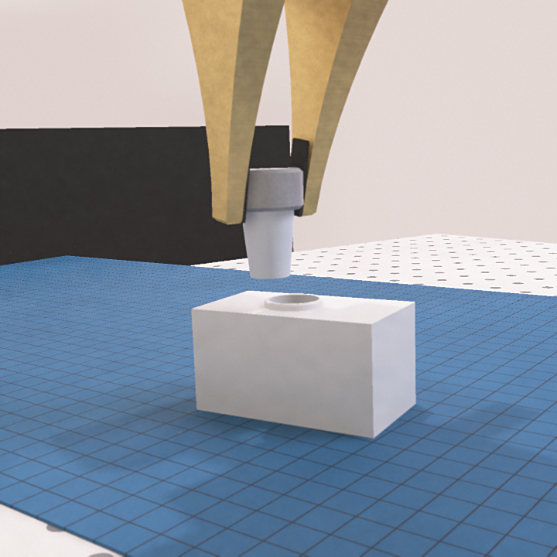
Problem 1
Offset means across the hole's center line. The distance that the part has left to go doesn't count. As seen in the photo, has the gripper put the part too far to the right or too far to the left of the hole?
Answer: It has put it too far to the left.

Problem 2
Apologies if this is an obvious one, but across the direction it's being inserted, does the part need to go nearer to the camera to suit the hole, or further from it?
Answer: further

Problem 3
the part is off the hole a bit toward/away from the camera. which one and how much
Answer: toward, 7.8 mm
